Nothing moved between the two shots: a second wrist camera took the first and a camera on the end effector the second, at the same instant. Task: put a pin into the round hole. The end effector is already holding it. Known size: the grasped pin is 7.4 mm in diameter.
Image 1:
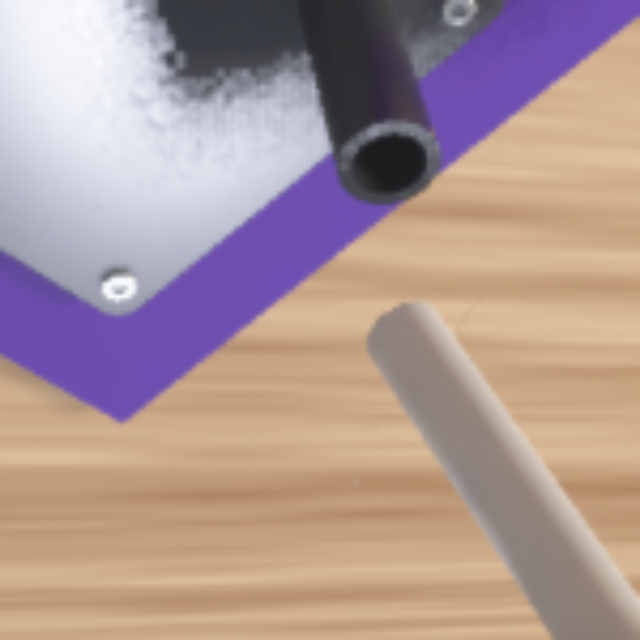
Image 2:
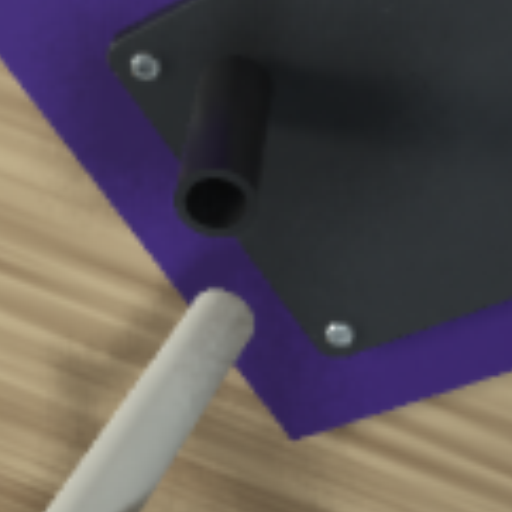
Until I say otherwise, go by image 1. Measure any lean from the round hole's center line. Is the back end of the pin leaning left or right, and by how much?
Right, 15°
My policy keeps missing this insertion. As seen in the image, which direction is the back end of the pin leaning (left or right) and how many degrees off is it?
Right, 15 degrees
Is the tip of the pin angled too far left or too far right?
Too far left
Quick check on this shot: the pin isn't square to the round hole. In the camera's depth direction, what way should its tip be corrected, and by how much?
Away from the camera, 5°
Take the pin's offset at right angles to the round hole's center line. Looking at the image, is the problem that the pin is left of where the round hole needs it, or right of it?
It's left of it.
